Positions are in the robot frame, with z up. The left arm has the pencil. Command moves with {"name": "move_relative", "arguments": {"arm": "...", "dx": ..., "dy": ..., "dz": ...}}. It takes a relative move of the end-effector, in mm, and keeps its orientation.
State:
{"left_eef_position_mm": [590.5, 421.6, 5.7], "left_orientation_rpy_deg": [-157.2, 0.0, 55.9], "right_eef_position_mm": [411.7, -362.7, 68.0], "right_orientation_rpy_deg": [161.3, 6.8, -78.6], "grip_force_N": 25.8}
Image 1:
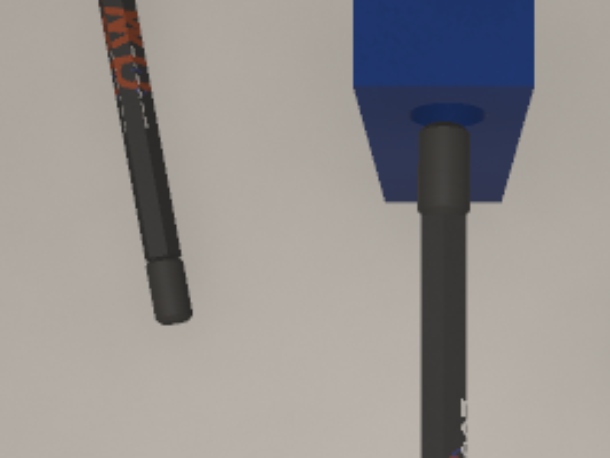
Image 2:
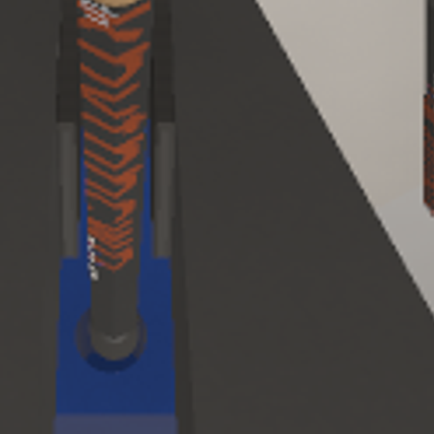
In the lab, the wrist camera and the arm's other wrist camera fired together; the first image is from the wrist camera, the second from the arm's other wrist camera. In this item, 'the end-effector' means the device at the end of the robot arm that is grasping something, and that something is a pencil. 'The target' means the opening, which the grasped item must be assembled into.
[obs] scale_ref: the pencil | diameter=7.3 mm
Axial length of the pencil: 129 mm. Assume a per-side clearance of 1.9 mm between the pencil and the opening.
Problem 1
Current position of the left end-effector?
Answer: [590.5, 421.6, 5.7]
